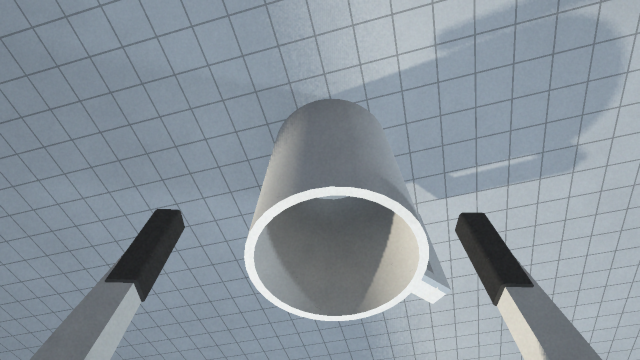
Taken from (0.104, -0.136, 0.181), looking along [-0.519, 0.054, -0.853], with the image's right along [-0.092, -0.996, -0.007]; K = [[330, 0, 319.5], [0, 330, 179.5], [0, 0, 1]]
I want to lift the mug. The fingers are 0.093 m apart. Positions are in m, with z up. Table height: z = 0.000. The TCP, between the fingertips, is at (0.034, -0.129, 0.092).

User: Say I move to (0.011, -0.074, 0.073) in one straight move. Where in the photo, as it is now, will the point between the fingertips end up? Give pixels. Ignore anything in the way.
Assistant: (199, 241)

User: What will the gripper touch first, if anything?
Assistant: The mug

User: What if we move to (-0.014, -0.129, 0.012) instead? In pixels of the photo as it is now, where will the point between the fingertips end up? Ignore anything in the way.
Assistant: (327, 199)

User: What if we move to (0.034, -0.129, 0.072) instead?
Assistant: (320, 188)

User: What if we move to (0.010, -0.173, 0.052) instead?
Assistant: (418, 201)
